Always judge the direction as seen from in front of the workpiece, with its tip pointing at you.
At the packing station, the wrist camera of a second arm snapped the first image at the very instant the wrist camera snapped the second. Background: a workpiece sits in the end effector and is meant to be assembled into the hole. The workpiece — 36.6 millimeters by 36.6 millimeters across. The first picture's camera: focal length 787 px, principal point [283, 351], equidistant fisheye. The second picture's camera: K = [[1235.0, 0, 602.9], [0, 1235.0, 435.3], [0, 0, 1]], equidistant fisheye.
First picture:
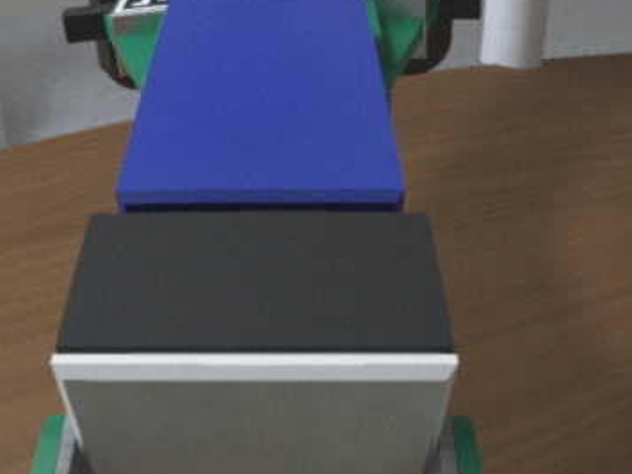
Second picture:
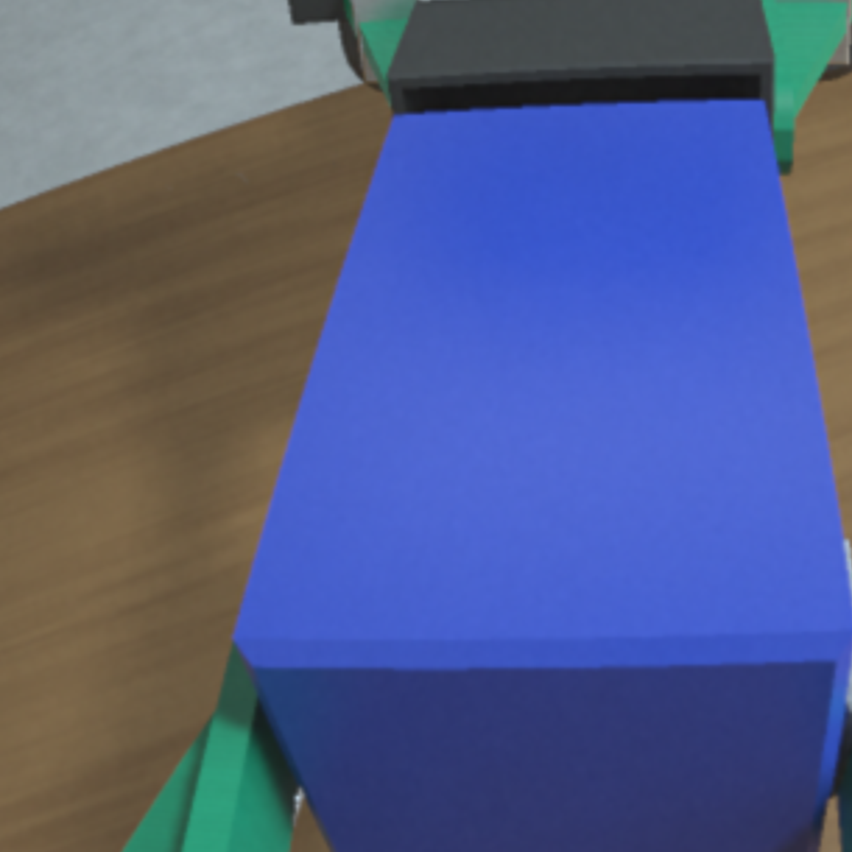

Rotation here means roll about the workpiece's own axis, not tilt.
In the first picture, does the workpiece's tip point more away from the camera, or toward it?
toward

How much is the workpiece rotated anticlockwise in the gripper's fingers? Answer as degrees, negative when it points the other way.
-4
